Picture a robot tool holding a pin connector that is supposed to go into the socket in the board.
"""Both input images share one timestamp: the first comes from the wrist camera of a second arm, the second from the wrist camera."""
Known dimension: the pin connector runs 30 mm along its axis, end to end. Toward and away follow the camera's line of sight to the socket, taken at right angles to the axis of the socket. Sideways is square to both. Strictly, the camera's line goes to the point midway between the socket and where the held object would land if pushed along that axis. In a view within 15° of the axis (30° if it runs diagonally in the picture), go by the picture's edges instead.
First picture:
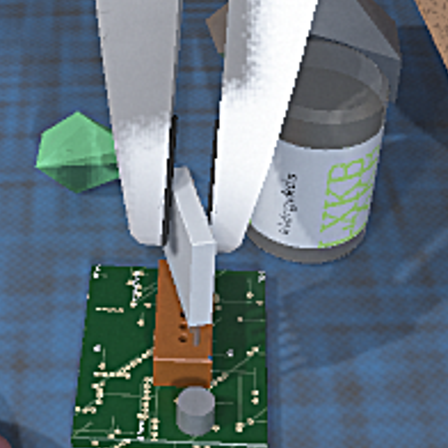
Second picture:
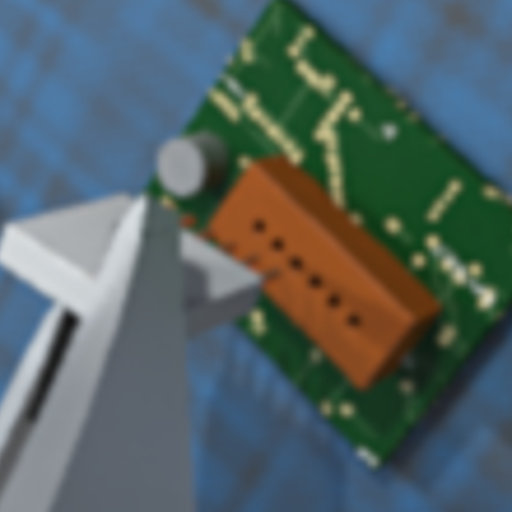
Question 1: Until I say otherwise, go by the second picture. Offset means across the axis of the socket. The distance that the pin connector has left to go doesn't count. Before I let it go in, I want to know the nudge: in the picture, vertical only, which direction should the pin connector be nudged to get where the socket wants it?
Down
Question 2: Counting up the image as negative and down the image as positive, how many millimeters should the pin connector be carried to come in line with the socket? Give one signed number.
+7.8 mm
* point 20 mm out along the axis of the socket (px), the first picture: (187, 240)
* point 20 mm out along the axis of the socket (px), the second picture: (220, 309)
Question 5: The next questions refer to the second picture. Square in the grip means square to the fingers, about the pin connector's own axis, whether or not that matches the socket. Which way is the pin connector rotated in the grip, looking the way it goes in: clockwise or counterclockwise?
counterclockwise
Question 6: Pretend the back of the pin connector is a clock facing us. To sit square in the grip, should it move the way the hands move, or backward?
It should move the way the hands move, 20.1°.
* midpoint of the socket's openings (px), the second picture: (305, 274)
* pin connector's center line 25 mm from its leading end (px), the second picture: (99, 281)
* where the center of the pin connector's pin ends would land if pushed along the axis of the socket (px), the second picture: (256, 228)
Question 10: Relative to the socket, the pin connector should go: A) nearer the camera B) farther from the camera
A
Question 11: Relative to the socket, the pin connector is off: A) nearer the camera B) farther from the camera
B
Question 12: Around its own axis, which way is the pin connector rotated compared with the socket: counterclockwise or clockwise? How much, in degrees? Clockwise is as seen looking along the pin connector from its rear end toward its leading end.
counterclockwise, 15.2°
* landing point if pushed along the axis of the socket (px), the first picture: (184, 339)
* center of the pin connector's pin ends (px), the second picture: (222, 239)
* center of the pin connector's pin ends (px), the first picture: (185, 312)
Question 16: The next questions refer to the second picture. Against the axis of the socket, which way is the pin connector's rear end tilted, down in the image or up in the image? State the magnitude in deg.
0.0°
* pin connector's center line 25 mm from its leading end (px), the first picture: (189, 222)
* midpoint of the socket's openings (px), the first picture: (184, 308)
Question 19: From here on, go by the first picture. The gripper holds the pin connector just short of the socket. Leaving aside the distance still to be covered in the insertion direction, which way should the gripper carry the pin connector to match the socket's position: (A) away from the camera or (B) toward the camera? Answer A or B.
A
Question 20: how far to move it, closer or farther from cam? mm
farther, 9.1 mm
